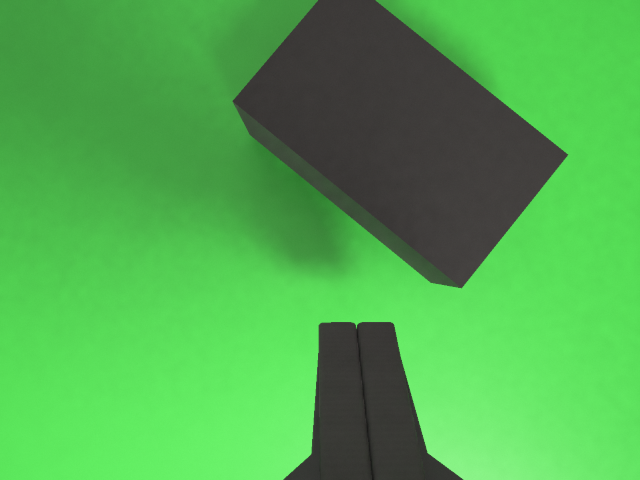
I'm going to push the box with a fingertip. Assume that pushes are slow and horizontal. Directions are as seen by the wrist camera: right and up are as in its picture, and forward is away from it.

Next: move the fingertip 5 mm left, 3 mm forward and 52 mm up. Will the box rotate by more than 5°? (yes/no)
yes

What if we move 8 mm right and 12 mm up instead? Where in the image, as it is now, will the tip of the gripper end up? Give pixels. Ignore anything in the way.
(387, 290)

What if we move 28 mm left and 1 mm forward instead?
(248, 337)

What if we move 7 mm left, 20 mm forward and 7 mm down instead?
(327, 348)

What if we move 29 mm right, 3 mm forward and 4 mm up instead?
(466, 322)
